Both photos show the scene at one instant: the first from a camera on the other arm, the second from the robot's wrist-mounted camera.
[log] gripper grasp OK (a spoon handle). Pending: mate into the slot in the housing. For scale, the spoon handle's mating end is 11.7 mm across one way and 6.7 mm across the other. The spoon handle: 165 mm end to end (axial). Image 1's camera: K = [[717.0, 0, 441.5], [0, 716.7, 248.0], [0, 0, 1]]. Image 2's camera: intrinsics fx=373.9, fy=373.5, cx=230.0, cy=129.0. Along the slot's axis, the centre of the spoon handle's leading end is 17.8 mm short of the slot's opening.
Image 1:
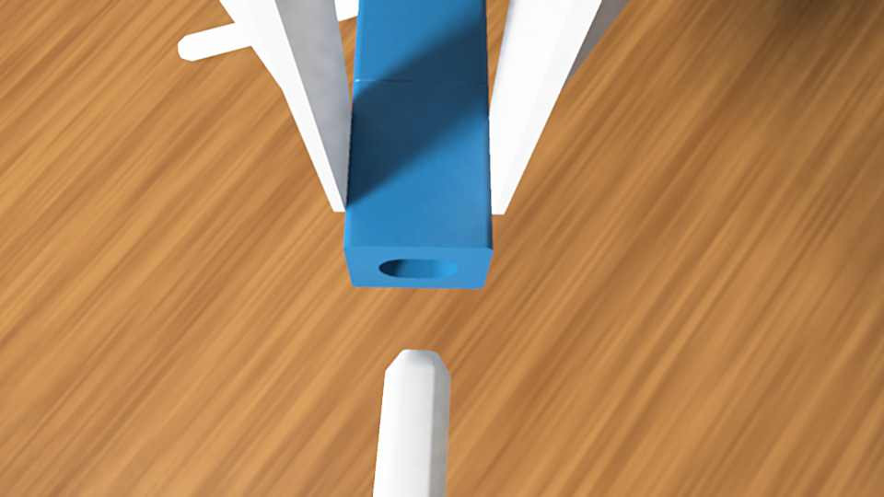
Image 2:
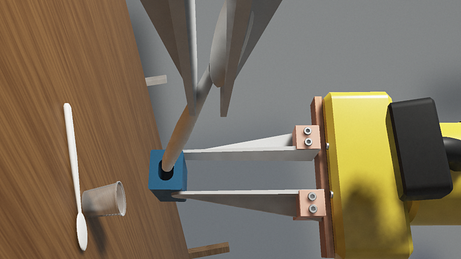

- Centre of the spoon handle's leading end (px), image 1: (419, 355)
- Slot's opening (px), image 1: (418, 269)
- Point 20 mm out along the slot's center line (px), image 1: (416, 369)
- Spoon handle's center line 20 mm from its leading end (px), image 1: (412, 462)
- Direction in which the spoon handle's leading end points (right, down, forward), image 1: [0.05, -0.81, 0.58]
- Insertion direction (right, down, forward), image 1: [0.00, -0.92, 0.38]
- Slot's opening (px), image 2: (165, 169)
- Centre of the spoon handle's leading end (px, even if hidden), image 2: (166, 164)
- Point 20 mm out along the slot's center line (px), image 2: (162, 162)
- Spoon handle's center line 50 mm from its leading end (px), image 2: (178, 138)
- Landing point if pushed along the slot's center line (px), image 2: (169, 170)
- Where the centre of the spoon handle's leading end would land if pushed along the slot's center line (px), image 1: (421, 265)

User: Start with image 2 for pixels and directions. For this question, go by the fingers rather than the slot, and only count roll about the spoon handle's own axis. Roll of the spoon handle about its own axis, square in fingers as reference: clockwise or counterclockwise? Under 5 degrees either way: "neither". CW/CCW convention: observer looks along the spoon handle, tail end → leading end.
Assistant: neither

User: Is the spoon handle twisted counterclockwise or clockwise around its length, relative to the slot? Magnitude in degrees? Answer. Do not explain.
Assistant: 0 degrees

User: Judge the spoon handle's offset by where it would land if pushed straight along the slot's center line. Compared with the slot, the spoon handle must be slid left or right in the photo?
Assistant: Left

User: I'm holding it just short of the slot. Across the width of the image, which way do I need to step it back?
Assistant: To the left.

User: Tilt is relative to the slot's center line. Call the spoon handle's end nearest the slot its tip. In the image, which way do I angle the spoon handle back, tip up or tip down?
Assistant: Tip up

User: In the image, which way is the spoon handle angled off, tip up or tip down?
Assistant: Tip down

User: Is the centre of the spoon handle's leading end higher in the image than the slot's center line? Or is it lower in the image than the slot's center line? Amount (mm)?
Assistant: Lower, 0.6 mm

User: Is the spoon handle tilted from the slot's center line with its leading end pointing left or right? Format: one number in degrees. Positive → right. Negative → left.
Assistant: -13

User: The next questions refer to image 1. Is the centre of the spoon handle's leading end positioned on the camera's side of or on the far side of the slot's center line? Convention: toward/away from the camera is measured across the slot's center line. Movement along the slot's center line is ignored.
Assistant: Camera's side
